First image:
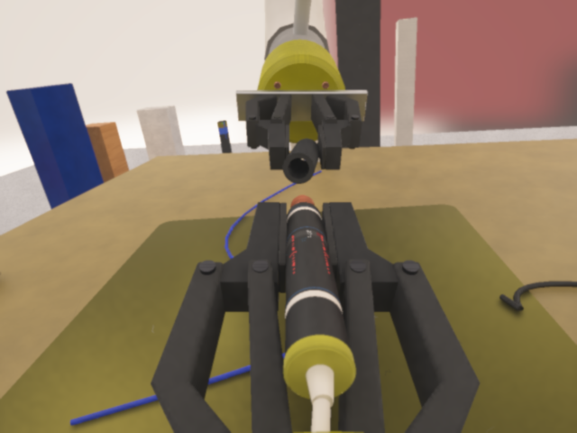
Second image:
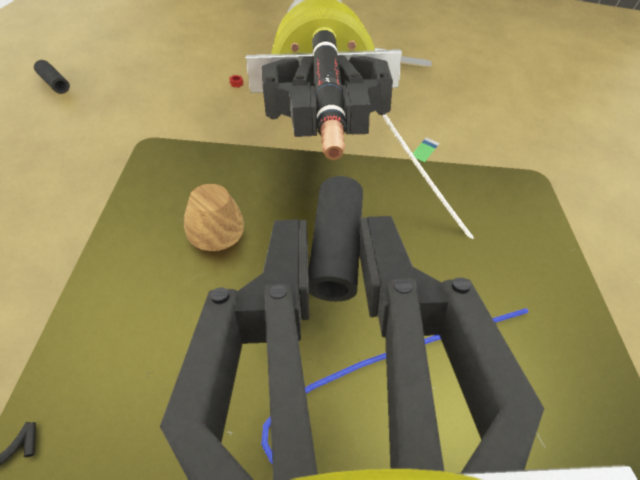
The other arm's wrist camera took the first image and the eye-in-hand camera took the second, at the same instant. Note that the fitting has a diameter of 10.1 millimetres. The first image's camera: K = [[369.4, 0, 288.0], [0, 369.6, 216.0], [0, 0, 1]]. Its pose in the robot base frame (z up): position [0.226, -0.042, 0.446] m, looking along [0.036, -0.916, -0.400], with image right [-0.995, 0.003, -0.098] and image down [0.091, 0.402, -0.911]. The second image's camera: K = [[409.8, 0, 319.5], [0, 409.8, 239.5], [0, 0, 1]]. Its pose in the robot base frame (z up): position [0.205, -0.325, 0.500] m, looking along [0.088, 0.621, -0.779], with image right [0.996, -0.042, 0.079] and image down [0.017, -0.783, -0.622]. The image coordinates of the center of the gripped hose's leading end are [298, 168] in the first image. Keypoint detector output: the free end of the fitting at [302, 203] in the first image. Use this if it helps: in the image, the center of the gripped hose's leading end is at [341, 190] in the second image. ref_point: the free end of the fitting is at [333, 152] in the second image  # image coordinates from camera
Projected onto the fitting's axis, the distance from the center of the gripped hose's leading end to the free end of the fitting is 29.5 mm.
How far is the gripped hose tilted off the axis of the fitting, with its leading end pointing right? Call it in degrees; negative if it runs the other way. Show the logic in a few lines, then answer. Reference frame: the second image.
Leading end at [341, 190]
30 mm back along its center line: [334, 258]
If it were straight, that would be at [347, 258]
The difference has a component of 13.3 px left
At about 3.07 px/mm, that's 13.3 / 3.07 = 4.3 mm
Its back end leans asin(4.3 / 30) = 8° that way, so its leading end points right
Answer: +8
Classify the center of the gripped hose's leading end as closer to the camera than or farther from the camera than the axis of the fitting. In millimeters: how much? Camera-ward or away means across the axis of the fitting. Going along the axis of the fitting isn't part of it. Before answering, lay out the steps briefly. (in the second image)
The second image: leading end at [341, 190], fitting at [333, 152]
The first image: leading end at [298, 168], fitting at [302, 203]
Let g be the gap along the axis, d the offset away from the second image's camera, and s the offset to the right in the second image
s ≈ 1.6 mm
In the second image it looks 13.9 mm out along the axis: 0.67 g + 0.75 d = 13.9
In the first image it looks 17.4 mm out along the axis: 0.34 g - 0.92 d + 0.18 s = 17.4
Solving: g = 29.4 mm, d = -7.7 mm
Answer: 7.7 mm closer
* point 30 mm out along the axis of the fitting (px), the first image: [300, 183]
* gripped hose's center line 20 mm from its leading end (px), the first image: [302, 159]
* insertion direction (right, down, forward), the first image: [0.00, 0.37, -0.93]
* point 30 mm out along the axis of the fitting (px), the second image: [338, 206]
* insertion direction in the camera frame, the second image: [-0.04, -0.80, 0.59]
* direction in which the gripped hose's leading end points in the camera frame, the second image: [0.10, -0.81, 0.58]
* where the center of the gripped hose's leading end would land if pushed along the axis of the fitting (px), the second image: [336, 138]
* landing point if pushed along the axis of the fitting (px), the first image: [300, 186]
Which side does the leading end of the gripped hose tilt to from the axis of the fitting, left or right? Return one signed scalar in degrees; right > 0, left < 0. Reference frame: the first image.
-8
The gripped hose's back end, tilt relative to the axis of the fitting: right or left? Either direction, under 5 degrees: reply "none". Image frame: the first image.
right
